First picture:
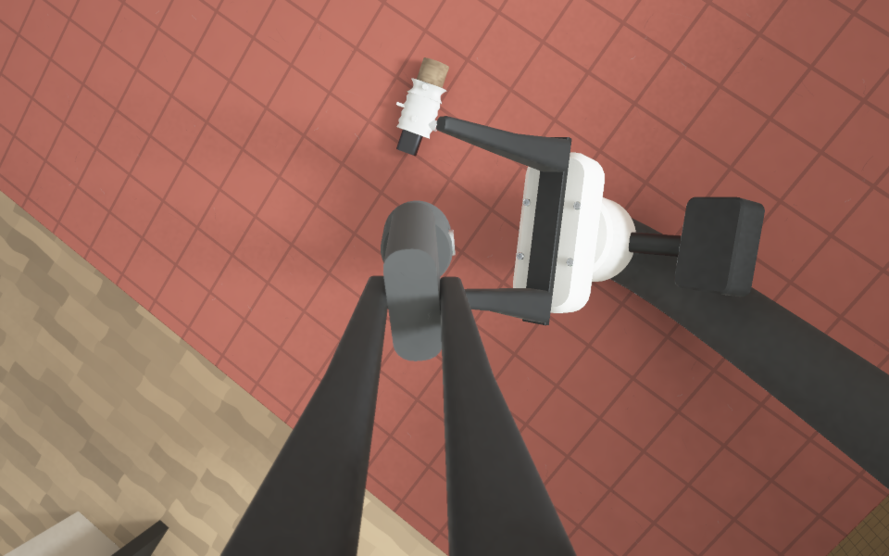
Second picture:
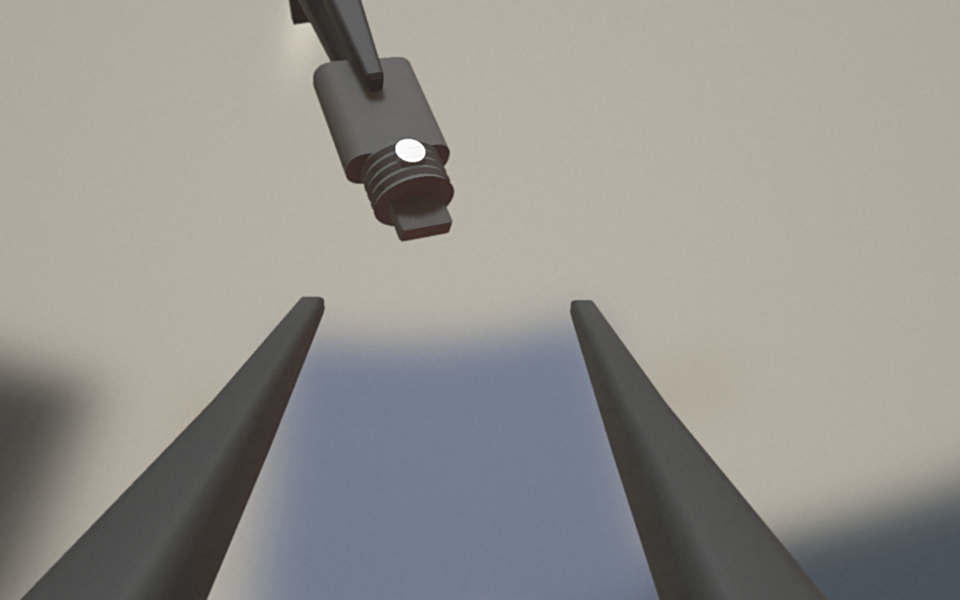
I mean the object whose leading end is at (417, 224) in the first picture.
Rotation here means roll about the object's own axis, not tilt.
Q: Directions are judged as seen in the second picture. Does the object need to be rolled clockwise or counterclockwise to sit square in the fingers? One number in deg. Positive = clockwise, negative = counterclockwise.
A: -6
